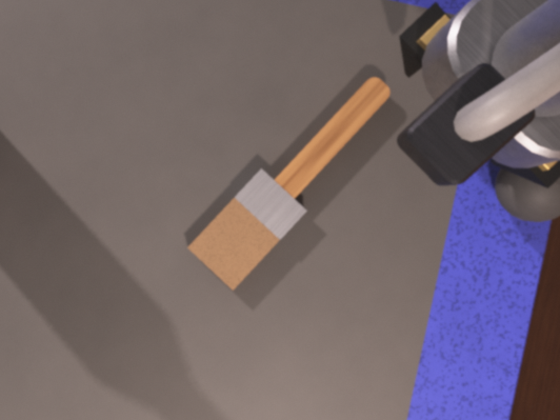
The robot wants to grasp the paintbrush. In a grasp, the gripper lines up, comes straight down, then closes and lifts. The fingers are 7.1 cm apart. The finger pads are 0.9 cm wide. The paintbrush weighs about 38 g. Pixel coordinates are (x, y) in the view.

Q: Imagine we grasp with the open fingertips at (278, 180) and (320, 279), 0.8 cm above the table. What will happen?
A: A finger hits the paintbrush on the way in.
